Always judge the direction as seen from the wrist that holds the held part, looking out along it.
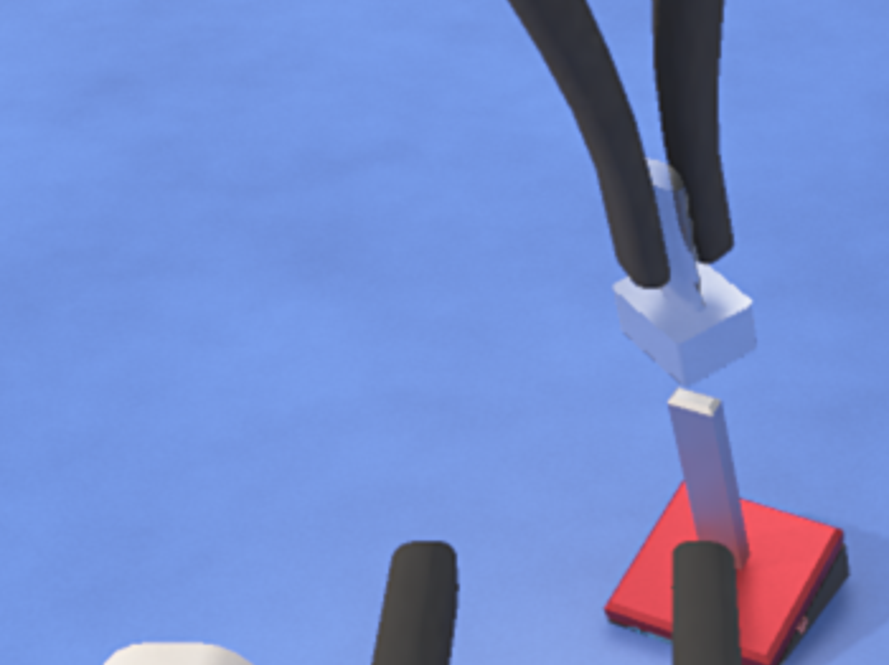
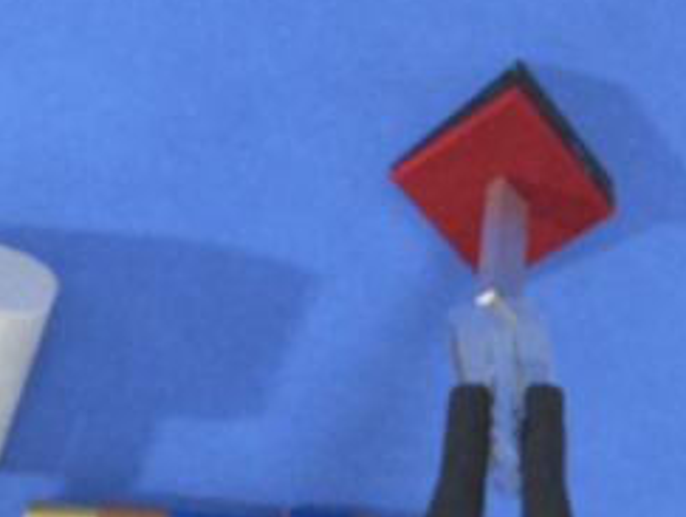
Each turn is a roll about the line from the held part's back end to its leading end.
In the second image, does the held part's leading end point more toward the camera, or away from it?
Away
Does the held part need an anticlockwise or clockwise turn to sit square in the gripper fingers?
Clockwise
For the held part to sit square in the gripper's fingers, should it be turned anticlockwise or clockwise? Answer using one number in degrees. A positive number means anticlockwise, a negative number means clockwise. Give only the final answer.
-8
